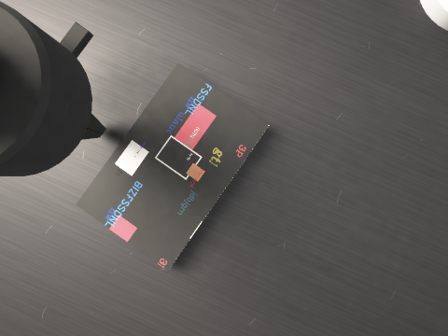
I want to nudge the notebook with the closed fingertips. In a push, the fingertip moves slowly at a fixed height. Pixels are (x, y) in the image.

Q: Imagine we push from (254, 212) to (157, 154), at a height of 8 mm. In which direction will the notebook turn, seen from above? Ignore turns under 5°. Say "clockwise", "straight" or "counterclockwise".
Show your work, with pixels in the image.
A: In the image, it goes mostly left.
The center of mass is at (174, 164).
The push's line passes through the center of mass.
Pushing left, through the center of mass, slides it with almost no turn.
Answer: straight
